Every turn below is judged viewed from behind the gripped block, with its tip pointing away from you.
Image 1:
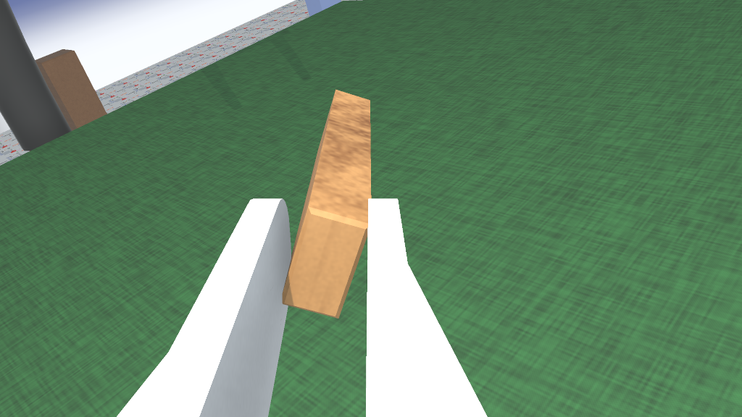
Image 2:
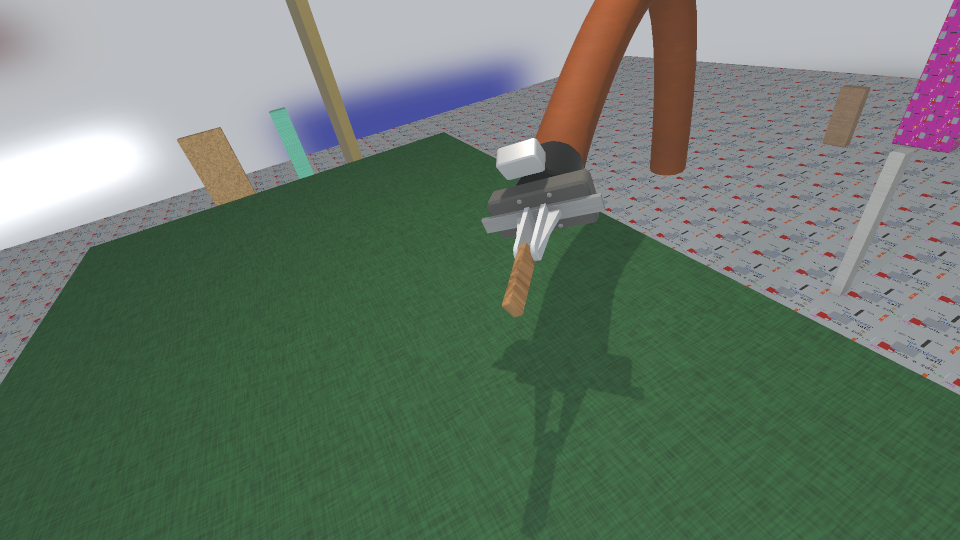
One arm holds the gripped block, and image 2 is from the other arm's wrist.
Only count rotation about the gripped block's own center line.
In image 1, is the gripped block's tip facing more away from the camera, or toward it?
Away
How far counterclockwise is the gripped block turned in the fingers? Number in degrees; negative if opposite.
-17
